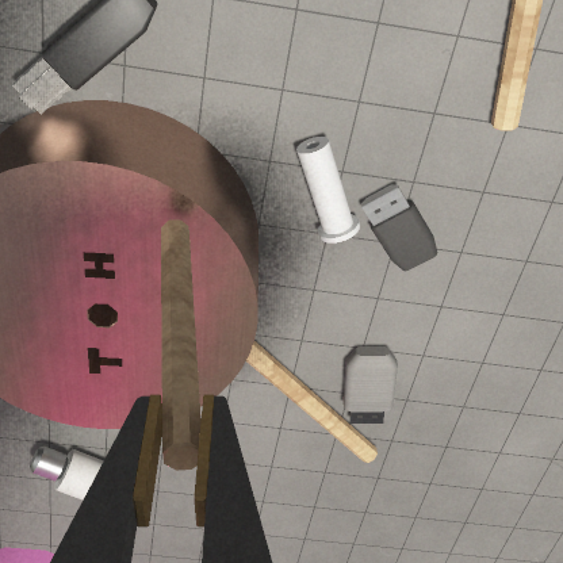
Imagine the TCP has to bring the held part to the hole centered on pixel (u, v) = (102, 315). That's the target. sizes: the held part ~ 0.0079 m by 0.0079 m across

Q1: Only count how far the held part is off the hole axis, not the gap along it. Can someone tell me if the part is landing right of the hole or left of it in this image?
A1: It's landing right of it.

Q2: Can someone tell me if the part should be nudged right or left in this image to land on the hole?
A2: It should be nudged left.

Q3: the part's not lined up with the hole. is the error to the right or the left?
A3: to the right

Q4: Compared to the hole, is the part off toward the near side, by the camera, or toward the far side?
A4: Toward the near side, 42.0 mm.

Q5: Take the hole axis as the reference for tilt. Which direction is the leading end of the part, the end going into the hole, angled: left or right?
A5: left

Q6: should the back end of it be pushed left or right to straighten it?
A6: left

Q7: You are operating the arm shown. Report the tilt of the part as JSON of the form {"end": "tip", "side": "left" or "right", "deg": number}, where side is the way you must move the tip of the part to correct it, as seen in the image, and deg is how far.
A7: {"end": "tip", "side": "right", "deg": 6}
